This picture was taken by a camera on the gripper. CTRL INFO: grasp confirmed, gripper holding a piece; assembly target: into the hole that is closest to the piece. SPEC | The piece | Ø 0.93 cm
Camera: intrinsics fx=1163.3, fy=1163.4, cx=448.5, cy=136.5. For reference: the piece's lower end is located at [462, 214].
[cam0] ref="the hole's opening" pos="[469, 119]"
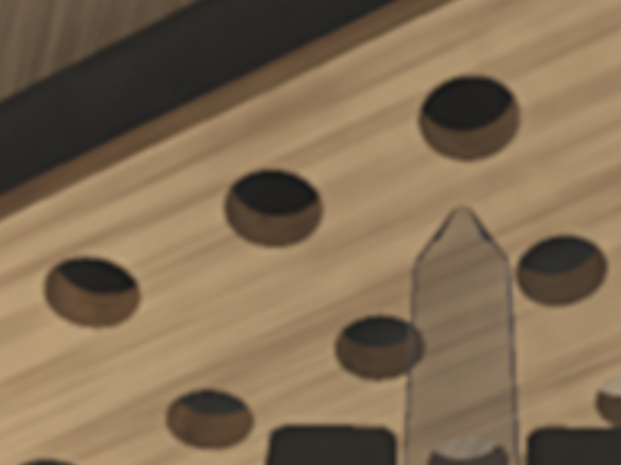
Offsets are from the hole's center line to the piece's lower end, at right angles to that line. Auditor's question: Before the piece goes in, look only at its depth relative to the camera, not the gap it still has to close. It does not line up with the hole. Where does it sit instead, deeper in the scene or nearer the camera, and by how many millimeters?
Nearer the camera, 2 mm
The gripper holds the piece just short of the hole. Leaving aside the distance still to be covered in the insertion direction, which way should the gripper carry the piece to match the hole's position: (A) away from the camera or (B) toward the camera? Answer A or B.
A
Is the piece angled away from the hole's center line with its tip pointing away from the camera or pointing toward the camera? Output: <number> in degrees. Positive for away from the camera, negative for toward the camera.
-3
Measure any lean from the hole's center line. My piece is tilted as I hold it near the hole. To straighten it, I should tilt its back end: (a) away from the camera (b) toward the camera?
b
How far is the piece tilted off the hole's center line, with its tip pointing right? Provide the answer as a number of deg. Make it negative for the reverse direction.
+5
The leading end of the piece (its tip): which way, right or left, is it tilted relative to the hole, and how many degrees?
Right, 5°
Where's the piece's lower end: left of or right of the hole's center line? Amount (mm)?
left, 2 mm
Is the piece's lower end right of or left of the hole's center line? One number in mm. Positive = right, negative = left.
-2
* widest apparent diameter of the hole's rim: 104 px
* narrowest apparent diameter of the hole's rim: 87 px
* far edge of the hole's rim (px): [475, 161]
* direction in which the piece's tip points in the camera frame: [0.01, -0.60, 0.80]
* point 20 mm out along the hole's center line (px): [485, 225]
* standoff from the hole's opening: 20 mm
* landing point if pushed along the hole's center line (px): [449, 108]
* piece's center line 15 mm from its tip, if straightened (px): [474, 316]
